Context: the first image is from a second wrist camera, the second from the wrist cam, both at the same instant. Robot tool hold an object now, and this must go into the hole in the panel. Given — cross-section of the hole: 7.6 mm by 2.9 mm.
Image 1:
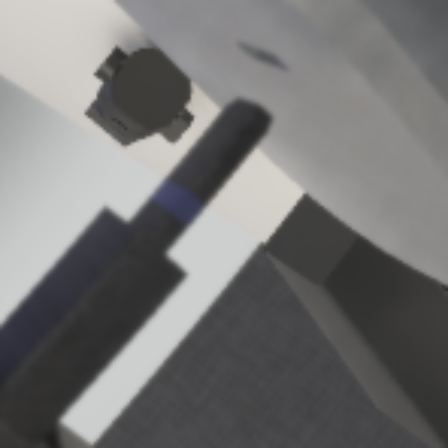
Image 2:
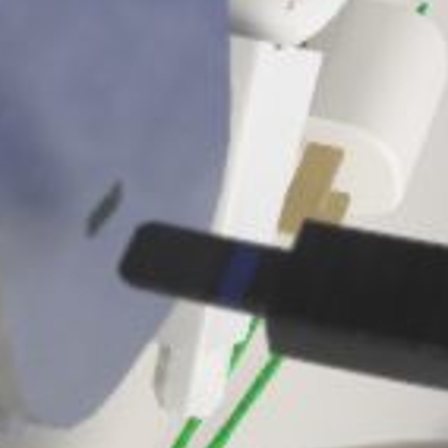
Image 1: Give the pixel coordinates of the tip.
(255, 107)
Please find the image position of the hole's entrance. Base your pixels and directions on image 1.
(262, 56)
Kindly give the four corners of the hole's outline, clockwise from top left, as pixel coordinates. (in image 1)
(233, 39), (276, 54), (293, 73), (250, 57)
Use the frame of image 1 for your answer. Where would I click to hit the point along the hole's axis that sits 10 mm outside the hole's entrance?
(199, 136)
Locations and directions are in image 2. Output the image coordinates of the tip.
(130, 250)
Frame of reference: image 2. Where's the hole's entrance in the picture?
(104, 209)
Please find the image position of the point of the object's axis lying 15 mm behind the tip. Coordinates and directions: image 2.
(278, 283)
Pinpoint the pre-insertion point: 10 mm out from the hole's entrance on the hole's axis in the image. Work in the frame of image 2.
(196, 233)
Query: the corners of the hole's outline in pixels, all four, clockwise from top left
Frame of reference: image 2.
(121, 177), (123, 200), (88, 243), (85, 219)
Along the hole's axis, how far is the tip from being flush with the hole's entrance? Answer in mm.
5 mm
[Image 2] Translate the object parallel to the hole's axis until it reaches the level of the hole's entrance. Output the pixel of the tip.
(83, 238)
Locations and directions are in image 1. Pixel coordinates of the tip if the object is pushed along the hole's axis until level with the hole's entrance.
(288, 64)
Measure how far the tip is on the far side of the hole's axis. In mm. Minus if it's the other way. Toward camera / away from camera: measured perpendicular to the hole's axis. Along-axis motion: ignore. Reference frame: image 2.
-3
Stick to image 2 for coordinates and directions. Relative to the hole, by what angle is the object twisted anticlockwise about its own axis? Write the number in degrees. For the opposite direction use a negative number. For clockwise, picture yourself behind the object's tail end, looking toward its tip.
+13
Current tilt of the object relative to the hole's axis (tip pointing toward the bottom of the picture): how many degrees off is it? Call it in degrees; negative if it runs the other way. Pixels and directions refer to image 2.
+2
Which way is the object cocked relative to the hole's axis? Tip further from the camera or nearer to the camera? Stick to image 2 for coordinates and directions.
Nearer
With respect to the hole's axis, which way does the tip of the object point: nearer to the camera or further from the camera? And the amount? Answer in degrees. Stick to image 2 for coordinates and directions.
2° nearer
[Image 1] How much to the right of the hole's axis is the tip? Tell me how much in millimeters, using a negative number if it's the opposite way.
+2
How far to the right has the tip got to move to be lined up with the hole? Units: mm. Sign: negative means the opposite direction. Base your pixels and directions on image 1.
-2
